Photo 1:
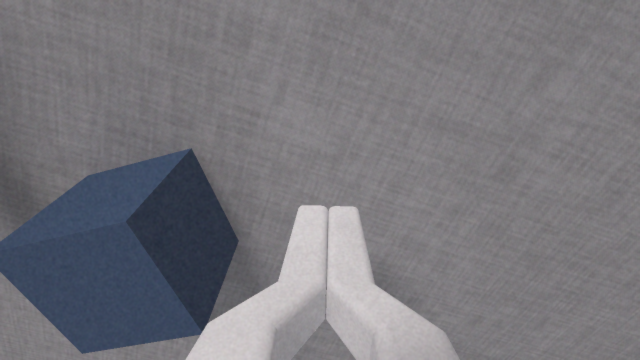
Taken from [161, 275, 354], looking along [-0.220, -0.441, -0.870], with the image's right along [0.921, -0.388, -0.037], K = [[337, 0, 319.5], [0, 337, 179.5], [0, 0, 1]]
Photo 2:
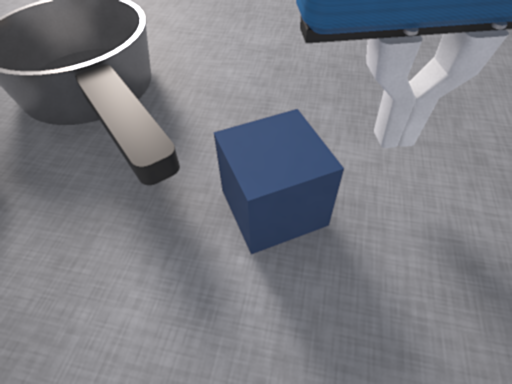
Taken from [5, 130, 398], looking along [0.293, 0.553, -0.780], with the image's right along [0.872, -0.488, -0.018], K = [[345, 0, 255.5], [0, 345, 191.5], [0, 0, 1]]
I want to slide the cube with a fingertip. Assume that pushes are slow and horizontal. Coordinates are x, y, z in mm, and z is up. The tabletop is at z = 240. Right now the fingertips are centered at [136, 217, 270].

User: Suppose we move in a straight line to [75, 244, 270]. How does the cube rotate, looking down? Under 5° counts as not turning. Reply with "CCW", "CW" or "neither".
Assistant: CCW

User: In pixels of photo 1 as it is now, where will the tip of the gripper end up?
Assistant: [113, 218]

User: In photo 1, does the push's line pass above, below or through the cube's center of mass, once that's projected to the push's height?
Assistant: Above it

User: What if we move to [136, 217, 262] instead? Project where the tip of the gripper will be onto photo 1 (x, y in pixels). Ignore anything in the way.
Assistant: [328, 209]

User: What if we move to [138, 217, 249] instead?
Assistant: [334, 188]

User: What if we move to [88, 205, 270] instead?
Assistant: [214, 289]
